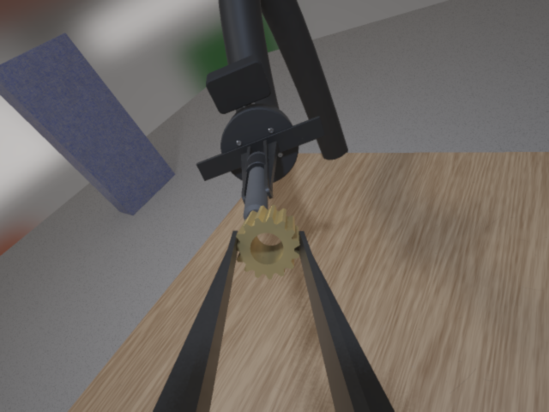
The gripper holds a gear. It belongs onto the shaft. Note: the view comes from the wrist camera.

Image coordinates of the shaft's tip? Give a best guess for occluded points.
[255, 217]

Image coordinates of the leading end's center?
[270, 232]

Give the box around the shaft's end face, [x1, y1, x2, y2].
[246, 209, 264, 225]

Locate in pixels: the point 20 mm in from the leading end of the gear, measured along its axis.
[267, 246]

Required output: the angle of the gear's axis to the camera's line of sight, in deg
18°

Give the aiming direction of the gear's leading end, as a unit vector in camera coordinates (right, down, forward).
[0.06, -0.22, 0.97]

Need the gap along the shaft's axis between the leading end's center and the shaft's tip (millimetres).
14.4 mm

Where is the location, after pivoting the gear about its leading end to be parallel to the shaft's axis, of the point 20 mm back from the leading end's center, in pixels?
[271, 255]

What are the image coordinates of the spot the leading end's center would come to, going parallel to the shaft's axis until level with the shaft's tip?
[270, 218]

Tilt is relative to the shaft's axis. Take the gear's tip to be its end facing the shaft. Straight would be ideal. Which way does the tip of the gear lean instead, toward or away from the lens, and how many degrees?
Away from the lens, 12°

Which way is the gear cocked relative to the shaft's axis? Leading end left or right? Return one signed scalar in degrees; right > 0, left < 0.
5

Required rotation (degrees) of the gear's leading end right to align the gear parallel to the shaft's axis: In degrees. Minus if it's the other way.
-5

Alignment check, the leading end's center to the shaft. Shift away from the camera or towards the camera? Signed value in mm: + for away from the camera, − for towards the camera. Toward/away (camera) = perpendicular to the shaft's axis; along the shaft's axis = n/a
-0.7

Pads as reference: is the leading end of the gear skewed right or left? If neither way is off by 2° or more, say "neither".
right
